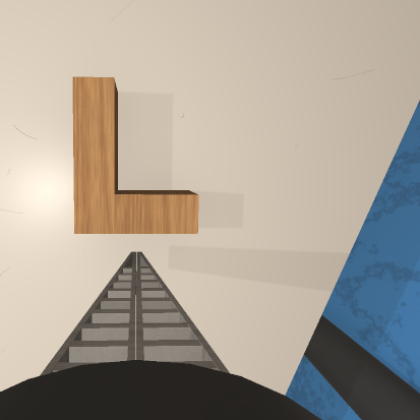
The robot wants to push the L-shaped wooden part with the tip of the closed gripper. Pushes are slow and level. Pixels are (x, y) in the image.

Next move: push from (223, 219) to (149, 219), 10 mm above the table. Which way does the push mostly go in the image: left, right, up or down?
left

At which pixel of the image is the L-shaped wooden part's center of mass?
(118, 176)

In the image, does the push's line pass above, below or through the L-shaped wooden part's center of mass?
Below it

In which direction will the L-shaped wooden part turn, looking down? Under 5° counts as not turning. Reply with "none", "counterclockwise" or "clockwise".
clockwise
